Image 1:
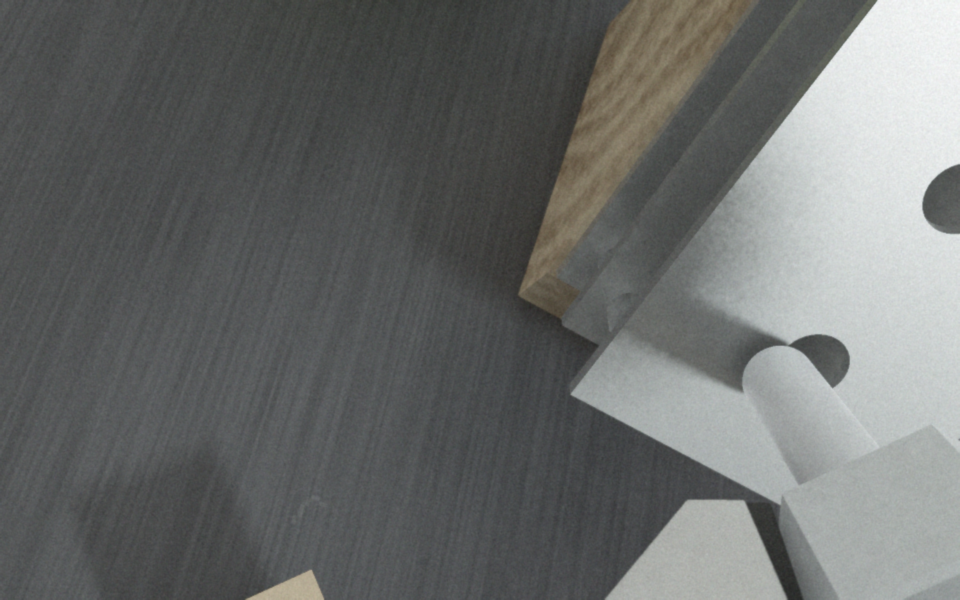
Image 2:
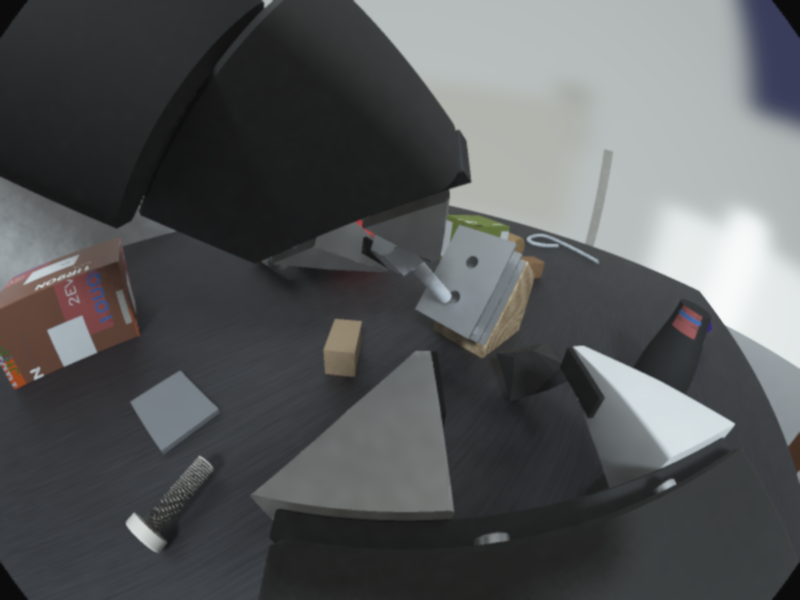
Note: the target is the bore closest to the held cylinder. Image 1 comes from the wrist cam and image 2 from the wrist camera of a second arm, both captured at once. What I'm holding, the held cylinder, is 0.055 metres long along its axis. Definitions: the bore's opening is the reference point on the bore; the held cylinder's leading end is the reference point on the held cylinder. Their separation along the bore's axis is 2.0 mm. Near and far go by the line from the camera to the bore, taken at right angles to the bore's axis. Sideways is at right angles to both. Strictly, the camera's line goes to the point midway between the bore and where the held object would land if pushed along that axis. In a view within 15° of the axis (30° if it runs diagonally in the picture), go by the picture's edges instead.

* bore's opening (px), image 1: (813, 365)
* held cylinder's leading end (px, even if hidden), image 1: (777, 378)
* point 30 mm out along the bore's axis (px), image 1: (906, 563)
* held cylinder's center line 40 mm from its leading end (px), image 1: (913, 575)
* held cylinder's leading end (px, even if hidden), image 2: (445, 297)
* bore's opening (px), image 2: (454, 297)
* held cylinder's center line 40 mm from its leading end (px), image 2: (407, 255)
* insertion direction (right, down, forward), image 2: [0.56, 0.27, 0.78]
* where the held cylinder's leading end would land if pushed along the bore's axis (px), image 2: (447, 298)
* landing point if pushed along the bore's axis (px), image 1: (772, 367)

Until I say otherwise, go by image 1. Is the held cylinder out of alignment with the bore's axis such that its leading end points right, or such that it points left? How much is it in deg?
left, 5 deg

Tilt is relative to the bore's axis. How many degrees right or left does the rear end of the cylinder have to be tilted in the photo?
5° left.

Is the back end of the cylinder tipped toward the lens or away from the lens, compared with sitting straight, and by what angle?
Toward the lens, 12°

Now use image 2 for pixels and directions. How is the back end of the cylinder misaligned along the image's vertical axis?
Tilted up

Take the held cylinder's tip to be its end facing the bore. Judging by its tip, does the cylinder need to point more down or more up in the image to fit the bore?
up
